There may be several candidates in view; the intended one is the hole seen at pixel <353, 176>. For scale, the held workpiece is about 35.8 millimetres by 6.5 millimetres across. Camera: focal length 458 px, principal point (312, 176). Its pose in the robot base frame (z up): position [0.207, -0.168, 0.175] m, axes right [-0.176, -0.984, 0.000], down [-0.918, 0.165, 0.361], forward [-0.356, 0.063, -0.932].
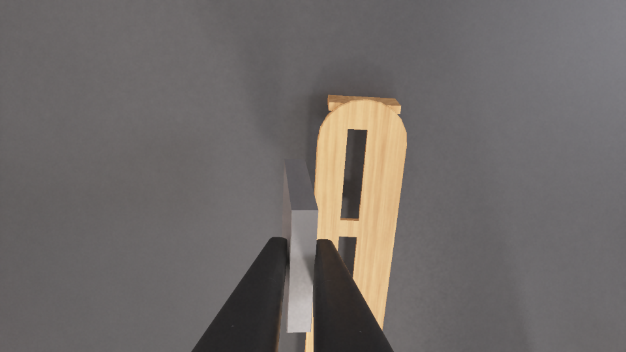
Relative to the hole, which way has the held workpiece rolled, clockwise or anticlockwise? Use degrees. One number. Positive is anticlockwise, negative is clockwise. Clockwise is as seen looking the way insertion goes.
0.0
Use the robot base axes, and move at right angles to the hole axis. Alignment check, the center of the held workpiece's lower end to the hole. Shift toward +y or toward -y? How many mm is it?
-y, 22.0 mm
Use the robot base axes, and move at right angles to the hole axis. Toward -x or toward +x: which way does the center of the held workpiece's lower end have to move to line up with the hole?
-x
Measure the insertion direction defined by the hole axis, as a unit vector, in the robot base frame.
[0.00, 0.00, -1.00]
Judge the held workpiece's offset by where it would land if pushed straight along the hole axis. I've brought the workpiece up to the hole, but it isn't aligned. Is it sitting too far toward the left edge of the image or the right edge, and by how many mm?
The left edge, 22.0 mm
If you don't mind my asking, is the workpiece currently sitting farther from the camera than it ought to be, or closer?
farther
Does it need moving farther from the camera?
No.
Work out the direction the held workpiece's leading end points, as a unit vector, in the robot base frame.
[0.02, 0.10, -0.99]
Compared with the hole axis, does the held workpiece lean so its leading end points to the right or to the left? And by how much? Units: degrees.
left, 5.9°
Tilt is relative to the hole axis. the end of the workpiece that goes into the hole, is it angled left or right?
left
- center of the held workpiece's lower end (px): (292, 210)
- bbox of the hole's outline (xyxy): [340, 128, 367, 221]
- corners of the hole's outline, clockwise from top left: (347, 128), (367, 129), (358, 221), (340, 220)
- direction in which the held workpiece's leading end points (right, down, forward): [-0.10, -0.36, 0.93]
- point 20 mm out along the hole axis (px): (358, 198)
